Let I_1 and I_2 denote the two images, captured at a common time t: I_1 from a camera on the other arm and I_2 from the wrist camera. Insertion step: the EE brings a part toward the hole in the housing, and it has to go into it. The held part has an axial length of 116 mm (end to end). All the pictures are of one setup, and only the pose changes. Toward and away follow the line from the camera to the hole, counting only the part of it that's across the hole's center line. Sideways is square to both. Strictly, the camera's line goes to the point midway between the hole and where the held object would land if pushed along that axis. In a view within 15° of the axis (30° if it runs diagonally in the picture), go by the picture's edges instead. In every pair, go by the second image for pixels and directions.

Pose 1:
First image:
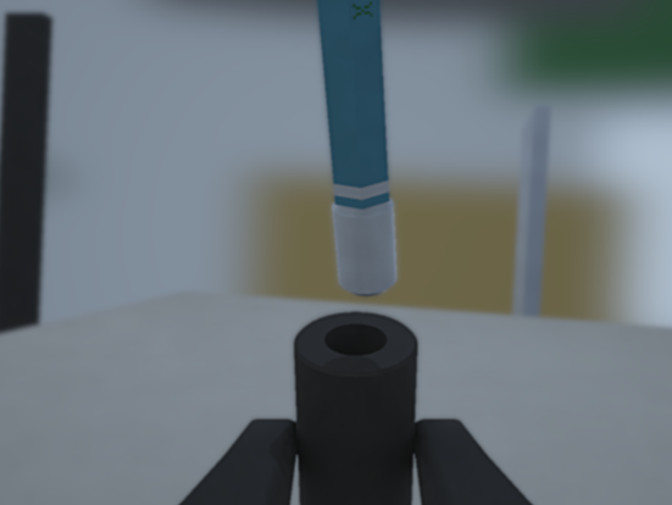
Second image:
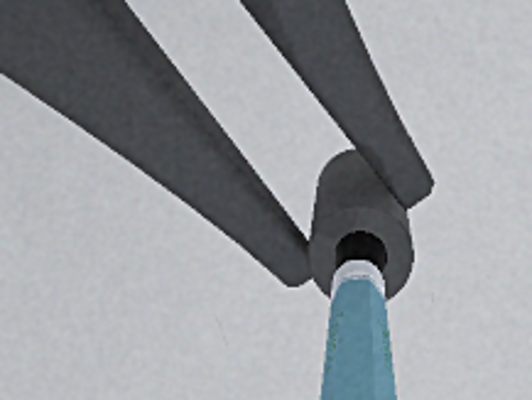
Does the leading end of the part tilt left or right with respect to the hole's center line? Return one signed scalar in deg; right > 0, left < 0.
0.0
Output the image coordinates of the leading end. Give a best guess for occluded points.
[358, 284]
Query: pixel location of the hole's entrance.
[360, 257]

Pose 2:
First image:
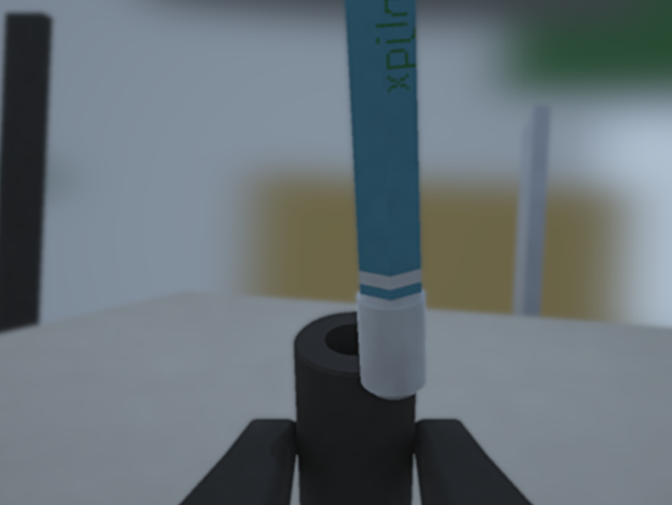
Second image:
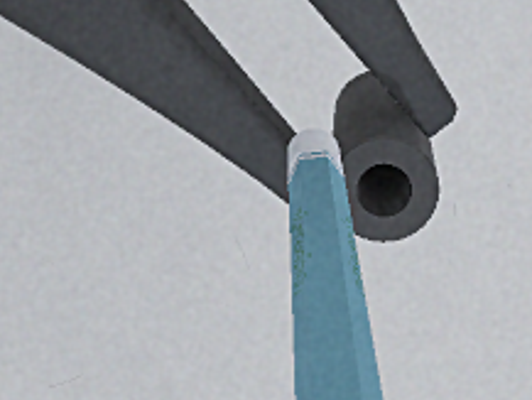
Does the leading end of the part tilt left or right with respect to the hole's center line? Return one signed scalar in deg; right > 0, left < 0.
-3.4
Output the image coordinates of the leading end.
[313, 151]
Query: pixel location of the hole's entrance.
[384, 190]

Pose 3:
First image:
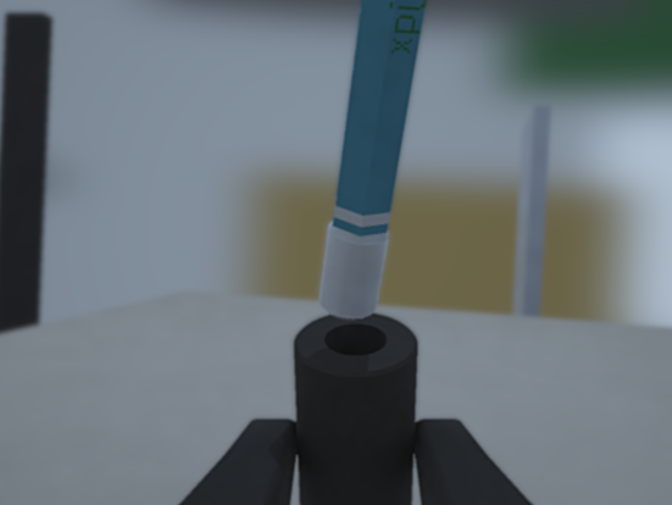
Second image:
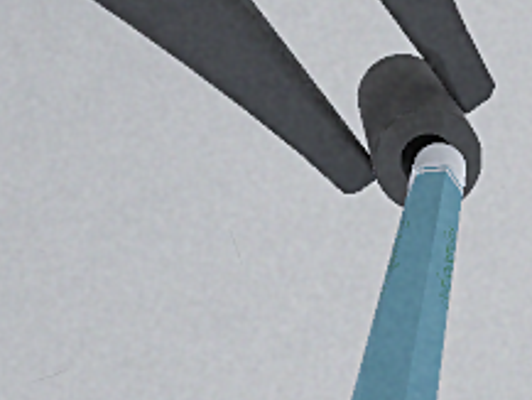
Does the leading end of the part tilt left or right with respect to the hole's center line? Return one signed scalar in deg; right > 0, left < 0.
8.5
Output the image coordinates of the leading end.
[440, 166]
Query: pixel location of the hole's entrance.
[427, 160]

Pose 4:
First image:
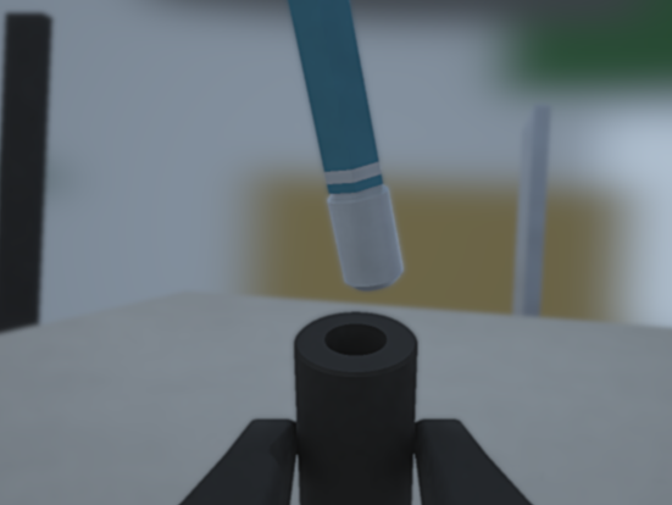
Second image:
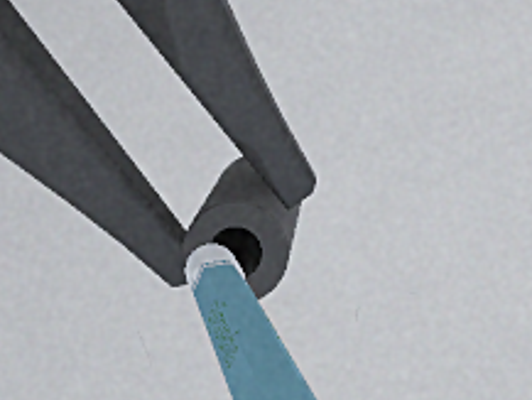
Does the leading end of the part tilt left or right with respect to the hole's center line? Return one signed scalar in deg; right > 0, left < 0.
-11.4
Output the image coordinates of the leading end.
[210, 268]
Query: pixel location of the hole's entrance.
[235, 253]

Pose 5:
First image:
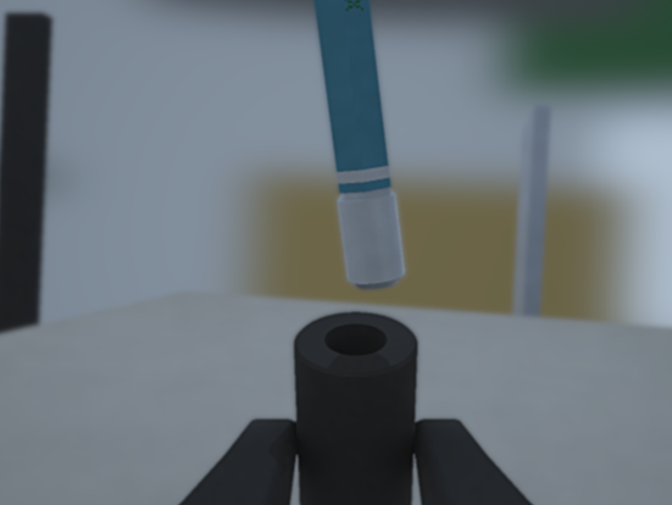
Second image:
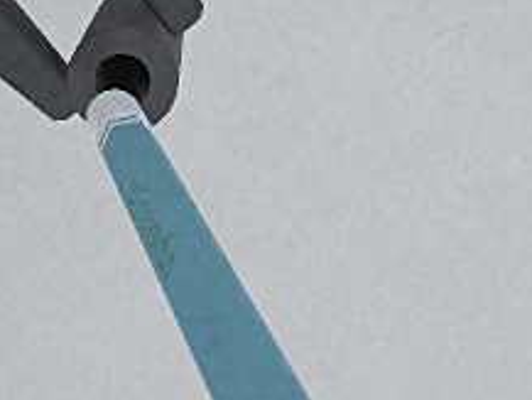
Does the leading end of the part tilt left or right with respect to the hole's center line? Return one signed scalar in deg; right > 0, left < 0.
-12.3
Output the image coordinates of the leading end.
[112, 113]
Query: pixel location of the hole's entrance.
[122, 81]
